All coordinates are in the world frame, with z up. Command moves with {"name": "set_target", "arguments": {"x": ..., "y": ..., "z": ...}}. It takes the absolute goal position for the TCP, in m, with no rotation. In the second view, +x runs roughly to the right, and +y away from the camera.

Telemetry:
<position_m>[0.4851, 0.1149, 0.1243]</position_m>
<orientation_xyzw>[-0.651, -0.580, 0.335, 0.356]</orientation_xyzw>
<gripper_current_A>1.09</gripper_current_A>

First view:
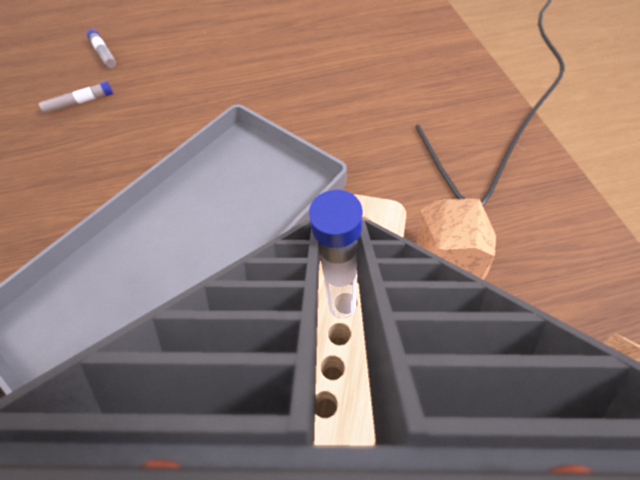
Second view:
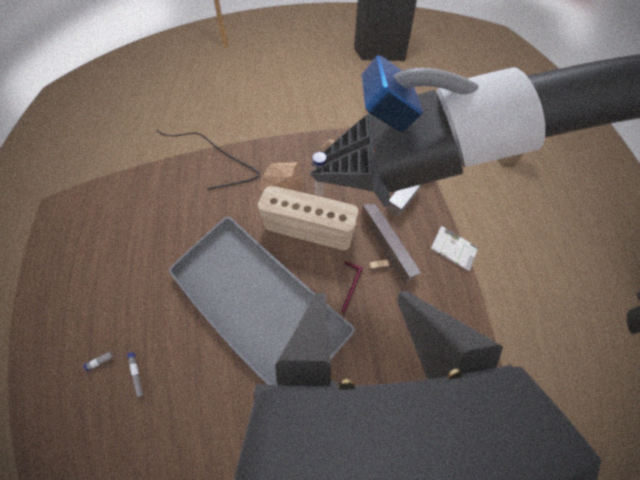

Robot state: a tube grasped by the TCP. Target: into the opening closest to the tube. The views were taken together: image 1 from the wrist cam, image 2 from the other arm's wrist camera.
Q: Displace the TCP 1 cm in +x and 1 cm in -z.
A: {"name": "set_target", "arguments": {"x": 0.4951, "y": 0.1149, "z": 0.1143}}
